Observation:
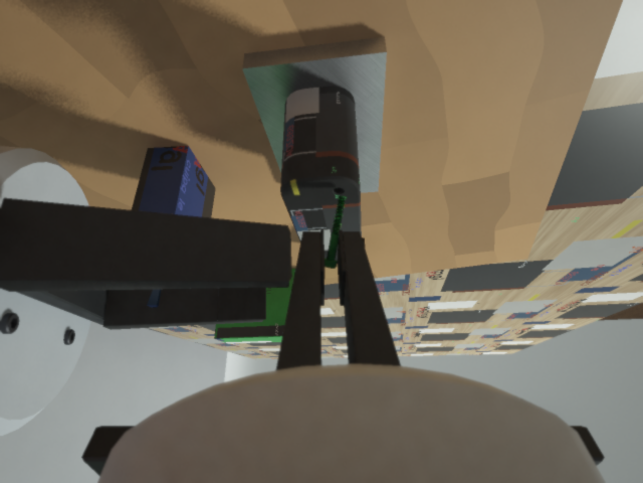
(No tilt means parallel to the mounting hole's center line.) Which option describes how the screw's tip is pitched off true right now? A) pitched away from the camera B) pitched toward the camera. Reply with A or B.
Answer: B
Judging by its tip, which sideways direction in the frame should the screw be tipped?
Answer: Left
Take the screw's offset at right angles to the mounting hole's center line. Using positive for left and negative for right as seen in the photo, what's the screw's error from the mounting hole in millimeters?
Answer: -1.2 mm
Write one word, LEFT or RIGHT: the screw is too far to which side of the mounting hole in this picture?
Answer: RIGHT
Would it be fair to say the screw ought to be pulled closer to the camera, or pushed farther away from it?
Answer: pushed
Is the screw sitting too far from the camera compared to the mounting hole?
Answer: No
